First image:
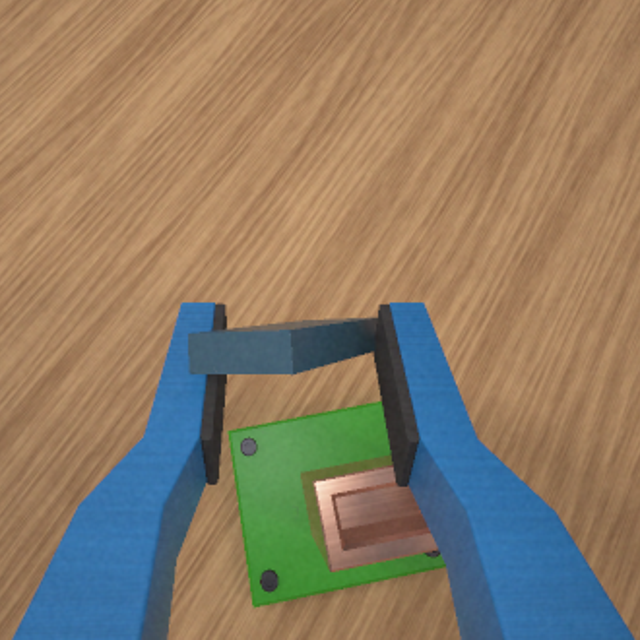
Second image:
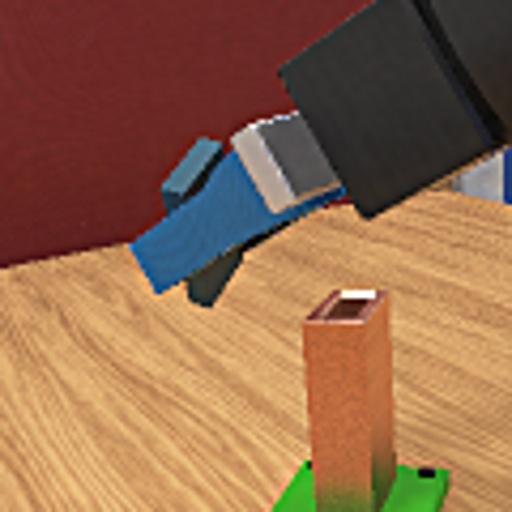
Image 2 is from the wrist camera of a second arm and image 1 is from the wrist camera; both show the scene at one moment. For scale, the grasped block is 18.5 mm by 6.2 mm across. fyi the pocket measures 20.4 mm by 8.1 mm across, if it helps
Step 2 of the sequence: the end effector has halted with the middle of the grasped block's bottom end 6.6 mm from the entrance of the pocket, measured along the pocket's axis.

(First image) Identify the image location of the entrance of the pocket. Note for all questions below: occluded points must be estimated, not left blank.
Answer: (391, 511)
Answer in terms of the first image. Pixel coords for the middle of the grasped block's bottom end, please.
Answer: (342, 333)
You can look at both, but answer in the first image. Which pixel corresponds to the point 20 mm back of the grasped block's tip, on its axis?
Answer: (299, 341)
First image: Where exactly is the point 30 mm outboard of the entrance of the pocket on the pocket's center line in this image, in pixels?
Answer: (430, 529)
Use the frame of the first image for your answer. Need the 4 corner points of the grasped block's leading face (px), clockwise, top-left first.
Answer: (302, 320), (383, 316), (386, 348), (304, 349)
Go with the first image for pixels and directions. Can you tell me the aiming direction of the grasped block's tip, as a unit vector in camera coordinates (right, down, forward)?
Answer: [0.52, 0.14, 0.84]
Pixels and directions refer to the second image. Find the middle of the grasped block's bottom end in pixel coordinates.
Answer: (217, 280)
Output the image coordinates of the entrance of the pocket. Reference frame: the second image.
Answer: (347, 304)
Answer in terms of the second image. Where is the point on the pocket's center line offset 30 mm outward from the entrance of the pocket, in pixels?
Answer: (341, 188)
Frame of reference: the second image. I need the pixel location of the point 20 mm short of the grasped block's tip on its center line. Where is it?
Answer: (205, 227)
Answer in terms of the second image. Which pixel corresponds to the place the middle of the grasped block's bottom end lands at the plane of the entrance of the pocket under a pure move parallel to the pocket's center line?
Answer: (219, 304)
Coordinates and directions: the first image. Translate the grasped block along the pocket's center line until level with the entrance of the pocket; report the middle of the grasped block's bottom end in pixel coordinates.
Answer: (339, 339)
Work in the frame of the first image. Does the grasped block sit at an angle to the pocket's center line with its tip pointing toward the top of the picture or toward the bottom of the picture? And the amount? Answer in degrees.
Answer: 13° up
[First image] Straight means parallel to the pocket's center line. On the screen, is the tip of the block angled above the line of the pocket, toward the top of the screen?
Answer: Yes
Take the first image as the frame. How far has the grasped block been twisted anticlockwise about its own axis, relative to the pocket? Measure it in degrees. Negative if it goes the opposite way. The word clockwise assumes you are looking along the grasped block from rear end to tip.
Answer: -11
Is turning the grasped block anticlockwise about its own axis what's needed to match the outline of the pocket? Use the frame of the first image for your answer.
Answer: Yes
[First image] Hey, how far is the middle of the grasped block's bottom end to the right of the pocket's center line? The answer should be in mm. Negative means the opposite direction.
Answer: -8
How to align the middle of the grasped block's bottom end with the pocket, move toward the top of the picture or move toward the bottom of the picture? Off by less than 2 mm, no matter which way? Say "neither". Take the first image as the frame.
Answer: Down
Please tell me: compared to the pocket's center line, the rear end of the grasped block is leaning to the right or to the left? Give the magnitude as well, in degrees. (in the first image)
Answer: 30° left
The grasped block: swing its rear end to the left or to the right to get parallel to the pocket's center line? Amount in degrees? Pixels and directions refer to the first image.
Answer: 30° right
